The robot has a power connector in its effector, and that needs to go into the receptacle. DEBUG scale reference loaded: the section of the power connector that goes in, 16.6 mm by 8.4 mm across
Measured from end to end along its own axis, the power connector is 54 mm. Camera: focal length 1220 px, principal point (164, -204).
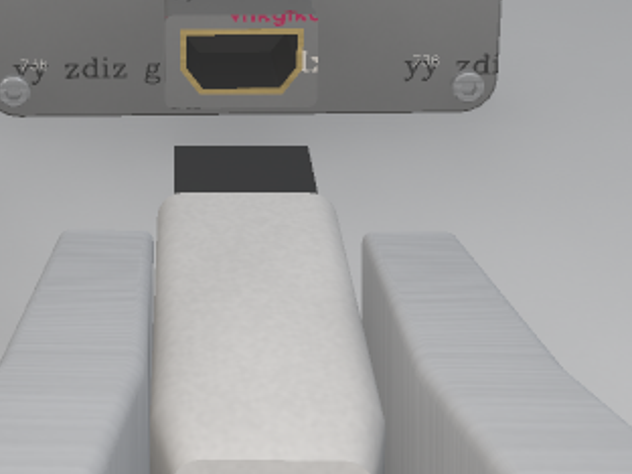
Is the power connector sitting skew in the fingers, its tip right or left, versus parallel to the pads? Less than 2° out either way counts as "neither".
neither
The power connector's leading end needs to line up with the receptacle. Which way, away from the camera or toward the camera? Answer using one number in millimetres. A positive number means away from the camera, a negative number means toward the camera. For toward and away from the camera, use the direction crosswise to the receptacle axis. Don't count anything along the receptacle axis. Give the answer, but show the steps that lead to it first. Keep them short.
Tip at (240, 175), receptacle at (241, 61)
Gap along the axis ≈ 35.1 mm
Pushed straight in, it lands at (222, 60)
Its miss has a component of 4.1 px toward the camera
Scale that way ≈ 6.08 px/mm
Offset = 4.1 / 6.08 = 0.7 mm
So: 0.7
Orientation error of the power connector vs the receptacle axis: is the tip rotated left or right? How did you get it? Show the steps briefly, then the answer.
Tip at (240, 175)
30 mm back along its center line: (254, 324)
If it were straight, that would be at (264, 324)
The difference has a component of 9.7 px left
At about 9.84 px/mm, that's 9.7 / 9.84 = 1.0 mm
Its back end leans asin(1.0 / 30) = 2° that way, so its tip points right
So: Right
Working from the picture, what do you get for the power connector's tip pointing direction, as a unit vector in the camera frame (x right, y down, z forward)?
[0.01, -0.20, 0.98]
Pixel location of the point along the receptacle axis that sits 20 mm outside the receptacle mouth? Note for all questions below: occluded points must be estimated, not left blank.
(253, 121)
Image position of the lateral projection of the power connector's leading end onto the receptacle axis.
(264, 176)
